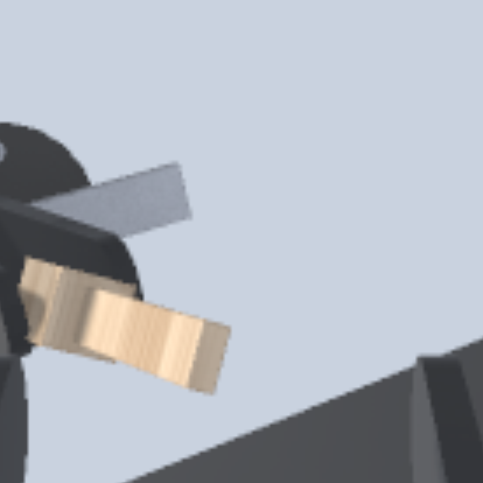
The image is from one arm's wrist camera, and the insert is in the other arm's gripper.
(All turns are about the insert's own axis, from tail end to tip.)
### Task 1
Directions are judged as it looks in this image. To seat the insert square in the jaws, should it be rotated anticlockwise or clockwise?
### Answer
Anticlockwise
